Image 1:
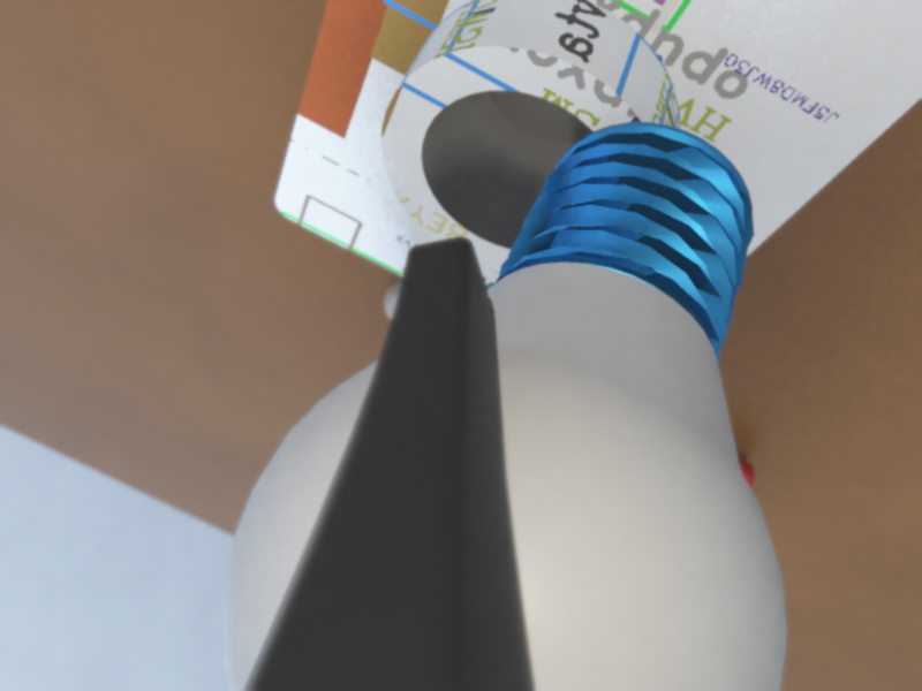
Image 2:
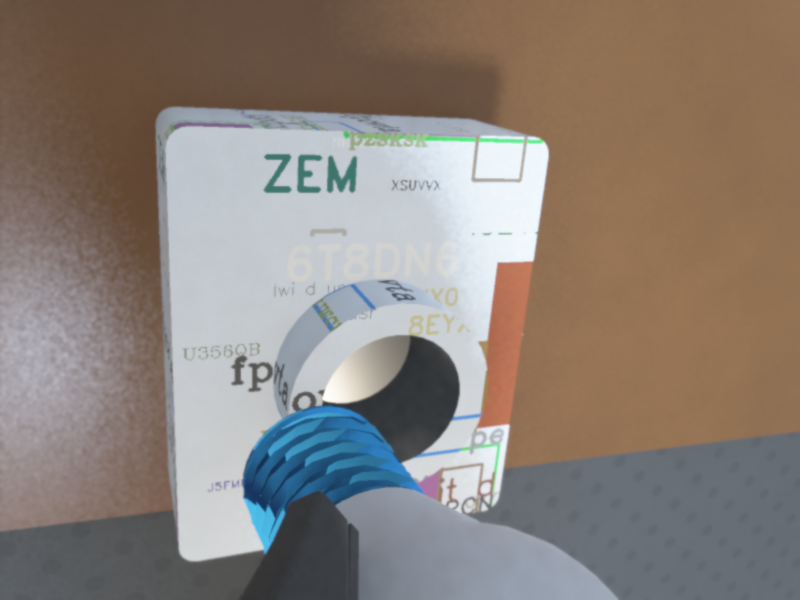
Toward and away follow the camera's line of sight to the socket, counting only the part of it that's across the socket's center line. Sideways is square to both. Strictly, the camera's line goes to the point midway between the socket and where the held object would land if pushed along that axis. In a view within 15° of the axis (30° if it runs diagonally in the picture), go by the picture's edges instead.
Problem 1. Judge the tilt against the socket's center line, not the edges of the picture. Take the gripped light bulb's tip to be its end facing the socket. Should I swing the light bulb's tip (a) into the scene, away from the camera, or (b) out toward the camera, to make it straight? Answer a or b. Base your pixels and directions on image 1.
b

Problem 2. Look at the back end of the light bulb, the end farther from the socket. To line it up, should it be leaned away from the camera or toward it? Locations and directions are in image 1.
Away

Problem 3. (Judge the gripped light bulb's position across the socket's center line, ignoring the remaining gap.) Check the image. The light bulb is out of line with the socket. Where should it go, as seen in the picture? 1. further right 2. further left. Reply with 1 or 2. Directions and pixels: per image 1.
2

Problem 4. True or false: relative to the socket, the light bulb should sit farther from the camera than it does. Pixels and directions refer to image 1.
True

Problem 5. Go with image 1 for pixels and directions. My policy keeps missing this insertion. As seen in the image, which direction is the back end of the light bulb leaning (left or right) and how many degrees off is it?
Left, 4 degrees
